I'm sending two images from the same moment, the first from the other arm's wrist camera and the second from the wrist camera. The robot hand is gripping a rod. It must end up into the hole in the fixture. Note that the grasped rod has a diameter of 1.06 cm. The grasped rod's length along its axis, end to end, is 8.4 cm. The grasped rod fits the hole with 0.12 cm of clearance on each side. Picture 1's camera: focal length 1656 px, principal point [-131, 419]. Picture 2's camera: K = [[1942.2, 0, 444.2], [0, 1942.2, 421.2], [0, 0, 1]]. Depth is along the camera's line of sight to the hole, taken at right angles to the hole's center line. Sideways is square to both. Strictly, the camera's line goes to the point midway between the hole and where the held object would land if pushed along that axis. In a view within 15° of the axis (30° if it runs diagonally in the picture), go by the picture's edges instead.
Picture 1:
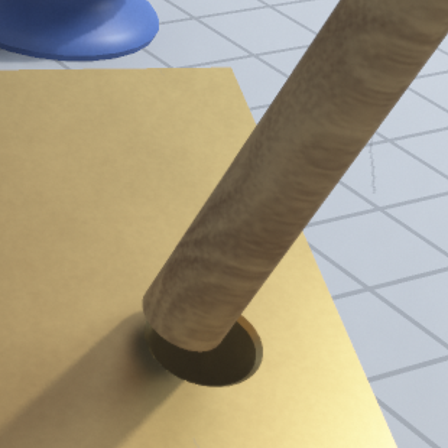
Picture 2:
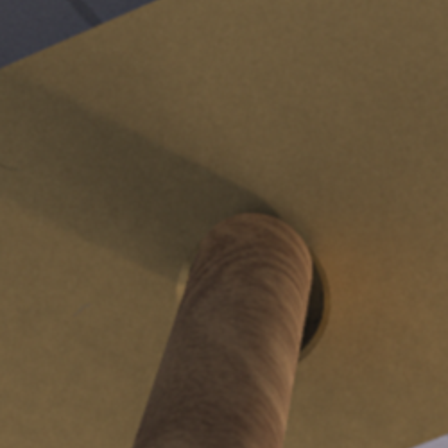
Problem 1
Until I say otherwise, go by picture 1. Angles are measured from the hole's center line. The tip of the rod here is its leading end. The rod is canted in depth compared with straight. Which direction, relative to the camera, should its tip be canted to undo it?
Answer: Away from the camera
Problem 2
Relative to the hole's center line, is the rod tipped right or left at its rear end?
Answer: right
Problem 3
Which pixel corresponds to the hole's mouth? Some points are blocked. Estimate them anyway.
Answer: [203, 341]
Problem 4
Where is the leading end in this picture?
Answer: [182, 317]
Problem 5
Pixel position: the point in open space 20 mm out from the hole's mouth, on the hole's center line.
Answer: [250, 219]
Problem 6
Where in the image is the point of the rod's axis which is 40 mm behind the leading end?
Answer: [365, 56]
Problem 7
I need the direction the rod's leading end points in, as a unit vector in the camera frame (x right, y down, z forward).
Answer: [-0.32, 0.61, 0.72]
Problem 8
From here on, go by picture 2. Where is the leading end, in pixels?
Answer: [253, 268]
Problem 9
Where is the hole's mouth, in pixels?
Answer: [253, 299]
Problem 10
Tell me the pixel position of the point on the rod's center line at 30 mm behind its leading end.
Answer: [219, 406]
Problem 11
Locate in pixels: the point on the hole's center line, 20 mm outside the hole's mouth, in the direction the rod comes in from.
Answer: [212, 338]
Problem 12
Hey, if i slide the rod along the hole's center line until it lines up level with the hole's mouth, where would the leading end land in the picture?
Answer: [258, 264]
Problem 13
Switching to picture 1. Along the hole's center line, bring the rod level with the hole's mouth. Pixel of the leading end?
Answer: [177, 331]
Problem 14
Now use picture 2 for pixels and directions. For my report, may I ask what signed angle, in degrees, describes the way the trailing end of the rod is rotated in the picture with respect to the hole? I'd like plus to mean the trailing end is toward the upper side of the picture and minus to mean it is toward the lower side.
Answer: -12°
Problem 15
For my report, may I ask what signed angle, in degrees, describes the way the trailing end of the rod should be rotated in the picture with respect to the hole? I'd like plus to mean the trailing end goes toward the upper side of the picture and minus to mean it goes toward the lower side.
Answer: +12°
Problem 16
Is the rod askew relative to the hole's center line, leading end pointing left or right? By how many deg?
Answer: left, 4°
